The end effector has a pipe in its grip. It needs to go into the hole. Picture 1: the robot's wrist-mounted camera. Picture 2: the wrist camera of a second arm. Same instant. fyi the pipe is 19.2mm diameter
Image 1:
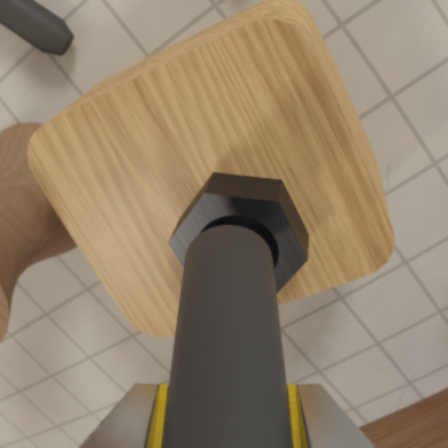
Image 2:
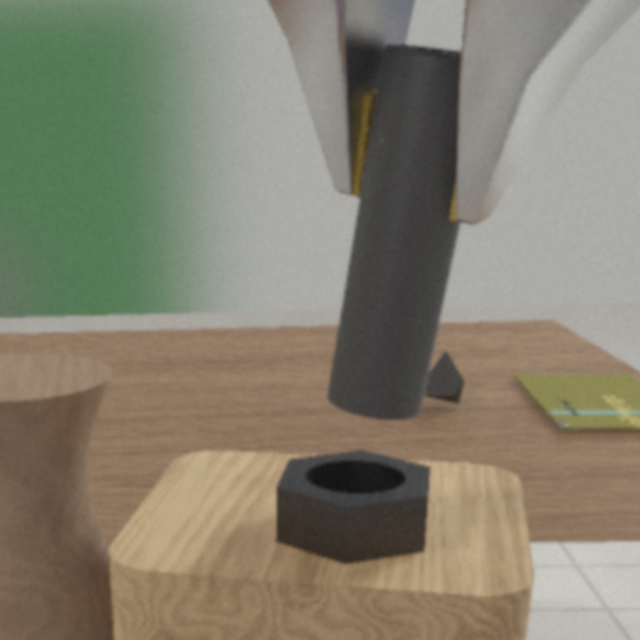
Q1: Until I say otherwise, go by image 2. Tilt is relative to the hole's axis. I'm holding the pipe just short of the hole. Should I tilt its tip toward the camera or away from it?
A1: Toward the camera.

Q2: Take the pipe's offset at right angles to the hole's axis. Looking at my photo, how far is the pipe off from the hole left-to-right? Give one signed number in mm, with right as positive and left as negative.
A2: +3.0 mm

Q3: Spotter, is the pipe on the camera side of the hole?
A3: No

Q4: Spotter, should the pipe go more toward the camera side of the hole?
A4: Yes

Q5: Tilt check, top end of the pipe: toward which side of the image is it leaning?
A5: Right
